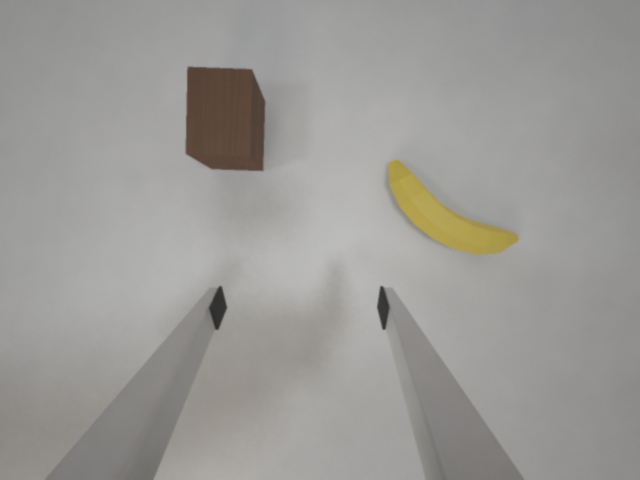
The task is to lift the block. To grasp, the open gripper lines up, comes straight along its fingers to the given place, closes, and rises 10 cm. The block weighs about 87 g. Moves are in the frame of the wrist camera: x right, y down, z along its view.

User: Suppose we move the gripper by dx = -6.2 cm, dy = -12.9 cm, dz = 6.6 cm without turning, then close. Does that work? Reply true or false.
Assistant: true

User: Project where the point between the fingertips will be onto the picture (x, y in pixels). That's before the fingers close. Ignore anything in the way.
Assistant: (230, 119)
